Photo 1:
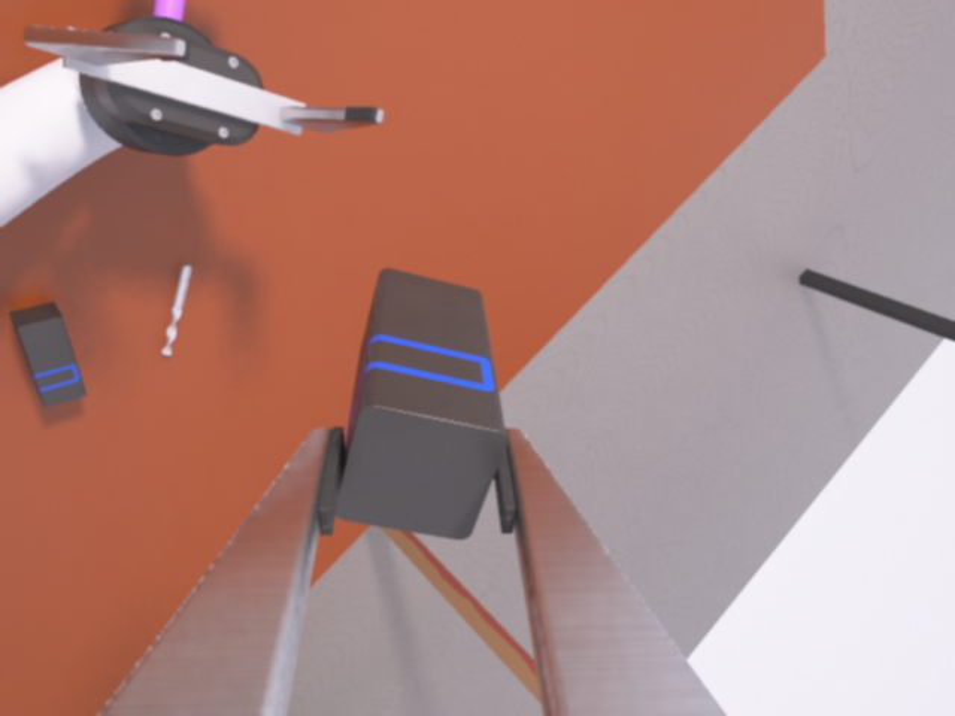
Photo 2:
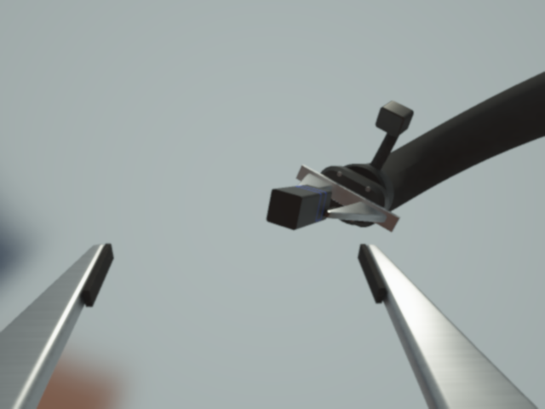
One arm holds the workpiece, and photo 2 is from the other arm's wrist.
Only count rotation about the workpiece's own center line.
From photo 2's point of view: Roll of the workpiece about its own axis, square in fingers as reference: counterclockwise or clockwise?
Counterclockwise
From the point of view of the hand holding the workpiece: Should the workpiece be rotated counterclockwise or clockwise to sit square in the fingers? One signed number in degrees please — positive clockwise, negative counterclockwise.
-14
